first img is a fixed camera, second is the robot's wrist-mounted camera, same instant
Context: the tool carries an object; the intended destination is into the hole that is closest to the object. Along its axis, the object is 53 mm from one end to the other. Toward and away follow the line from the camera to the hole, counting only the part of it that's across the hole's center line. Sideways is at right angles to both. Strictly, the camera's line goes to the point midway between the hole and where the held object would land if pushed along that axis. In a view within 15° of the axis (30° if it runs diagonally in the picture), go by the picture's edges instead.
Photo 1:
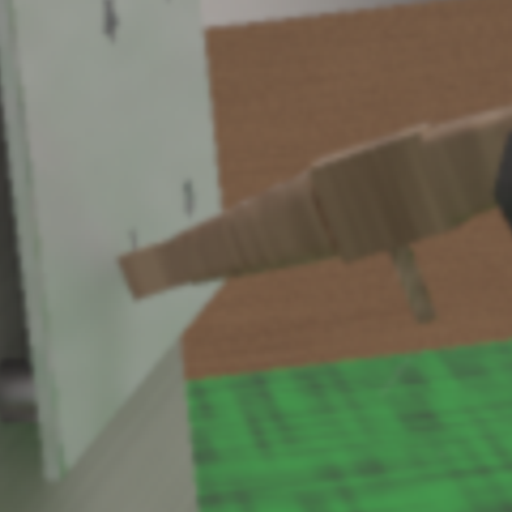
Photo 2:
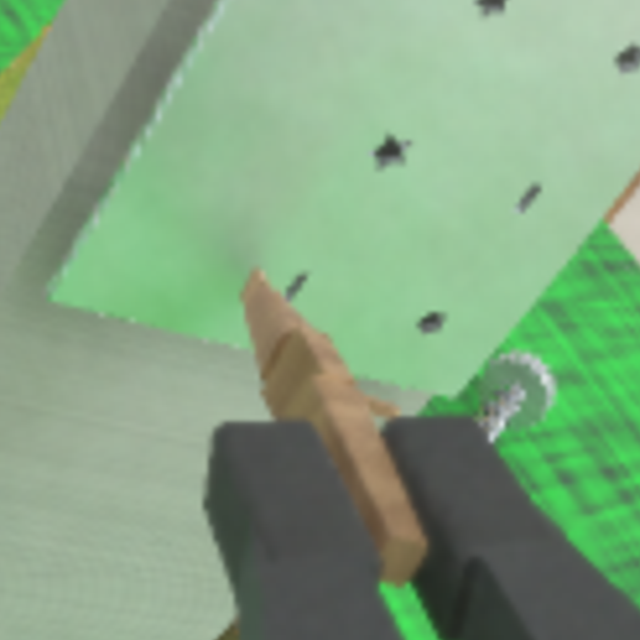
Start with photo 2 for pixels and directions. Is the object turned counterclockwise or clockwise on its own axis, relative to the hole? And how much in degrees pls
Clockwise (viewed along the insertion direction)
Unclear from this view: somewhere between 25° clockwise and 12° counterclockwise. I'd look again from closer, or from another side.
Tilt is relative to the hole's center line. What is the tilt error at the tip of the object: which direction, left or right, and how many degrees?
Left, 6°
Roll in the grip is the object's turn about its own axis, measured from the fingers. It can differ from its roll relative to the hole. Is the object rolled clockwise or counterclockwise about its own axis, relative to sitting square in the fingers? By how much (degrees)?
Unclear from this view: probably between 37° clockwise and 0°. A closer look or another angle would help.
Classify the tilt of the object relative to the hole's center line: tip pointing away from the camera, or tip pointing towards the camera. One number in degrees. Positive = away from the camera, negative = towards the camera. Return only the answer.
18
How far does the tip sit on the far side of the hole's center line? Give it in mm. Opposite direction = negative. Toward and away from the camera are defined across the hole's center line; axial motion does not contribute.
-3.9
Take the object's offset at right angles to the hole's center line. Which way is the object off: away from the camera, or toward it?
toward
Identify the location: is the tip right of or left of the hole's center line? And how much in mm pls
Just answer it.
Left, 4.6 mm
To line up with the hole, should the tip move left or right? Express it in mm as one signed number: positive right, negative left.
4.6
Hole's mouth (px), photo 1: x=135, y=254
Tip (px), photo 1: x=126, y=278
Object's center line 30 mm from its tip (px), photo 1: x=455, y=171
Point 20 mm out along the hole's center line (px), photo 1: x=371, y=245
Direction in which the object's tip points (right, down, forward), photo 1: [-0.85, 0.29, 0.44]
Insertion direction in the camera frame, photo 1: [-0.97, 0.05, 0.25]
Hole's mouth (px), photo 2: x=295, y=286
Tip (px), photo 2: x=249, y=282
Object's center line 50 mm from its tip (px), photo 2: x=387, y=541
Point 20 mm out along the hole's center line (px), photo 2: x=341, y=421
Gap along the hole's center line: 0.7 mm
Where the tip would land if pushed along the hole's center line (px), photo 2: x=248, y=277
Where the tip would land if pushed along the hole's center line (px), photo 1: x=117, y=278
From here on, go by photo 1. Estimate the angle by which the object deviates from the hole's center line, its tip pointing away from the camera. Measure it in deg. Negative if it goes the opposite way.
13
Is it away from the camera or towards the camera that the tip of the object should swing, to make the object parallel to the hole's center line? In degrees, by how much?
Towards, 13°
